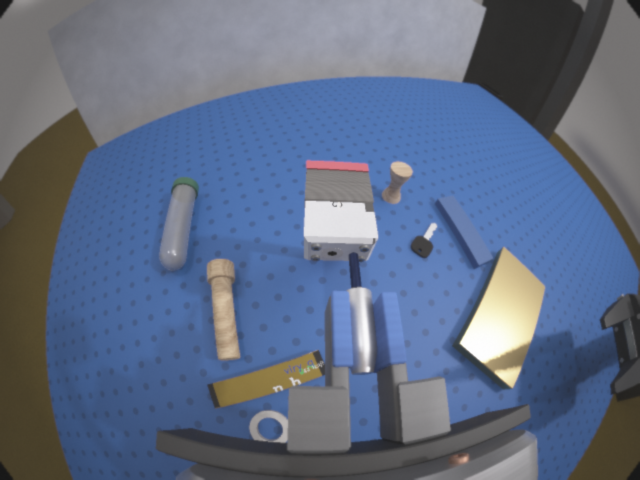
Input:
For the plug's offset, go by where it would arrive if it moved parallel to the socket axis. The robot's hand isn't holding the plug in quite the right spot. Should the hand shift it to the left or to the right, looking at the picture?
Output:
It should shift it to the left.

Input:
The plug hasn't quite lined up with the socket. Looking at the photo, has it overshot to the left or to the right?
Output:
It has overshot to the right.

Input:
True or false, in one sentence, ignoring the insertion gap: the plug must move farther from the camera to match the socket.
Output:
True, it must move farther from the camera.

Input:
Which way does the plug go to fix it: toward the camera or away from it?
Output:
Away from the camera, 13.4 mm.

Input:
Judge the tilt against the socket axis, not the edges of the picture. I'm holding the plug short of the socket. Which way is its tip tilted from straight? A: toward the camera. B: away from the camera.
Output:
B

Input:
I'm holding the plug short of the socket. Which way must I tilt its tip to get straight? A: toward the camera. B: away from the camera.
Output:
A

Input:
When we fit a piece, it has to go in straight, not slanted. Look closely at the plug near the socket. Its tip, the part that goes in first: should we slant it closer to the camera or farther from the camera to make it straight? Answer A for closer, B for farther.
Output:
A
